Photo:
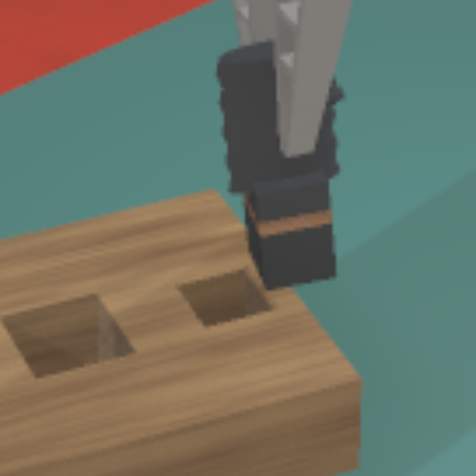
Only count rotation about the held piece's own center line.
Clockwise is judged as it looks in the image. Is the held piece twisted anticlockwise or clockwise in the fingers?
clockwise

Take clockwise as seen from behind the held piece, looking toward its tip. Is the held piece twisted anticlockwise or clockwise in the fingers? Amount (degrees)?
11° clockwise

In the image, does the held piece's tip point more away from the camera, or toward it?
away
